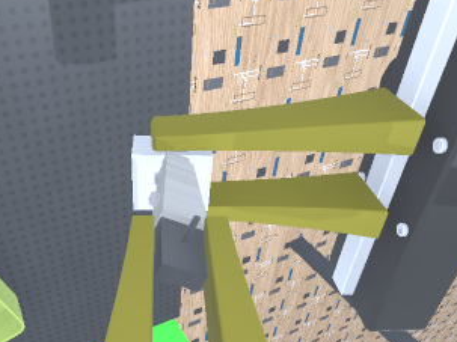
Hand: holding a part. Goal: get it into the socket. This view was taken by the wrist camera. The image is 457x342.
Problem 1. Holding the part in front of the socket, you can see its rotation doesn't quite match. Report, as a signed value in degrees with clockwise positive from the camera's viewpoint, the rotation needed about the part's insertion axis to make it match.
-21.7 degrees
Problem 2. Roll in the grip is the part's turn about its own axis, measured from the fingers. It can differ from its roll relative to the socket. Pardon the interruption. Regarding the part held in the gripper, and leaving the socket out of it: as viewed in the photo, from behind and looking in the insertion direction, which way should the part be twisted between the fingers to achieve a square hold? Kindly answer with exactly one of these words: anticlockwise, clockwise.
anticlockwise
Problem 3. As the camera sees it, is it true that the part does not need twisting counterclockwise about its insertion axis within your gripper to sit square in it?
No
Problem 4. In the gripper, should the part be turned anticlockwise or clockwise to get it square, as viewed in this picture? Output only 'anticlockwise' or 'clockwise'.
anticlockwise
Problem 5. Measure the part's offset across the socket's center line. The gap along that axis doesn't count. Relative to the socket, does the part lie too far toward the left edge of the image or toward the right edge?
It lies too far toward the right edge.
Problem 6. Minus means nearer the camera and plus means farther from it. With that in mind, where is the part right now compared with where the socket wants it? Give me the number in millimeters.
-7.9 mm
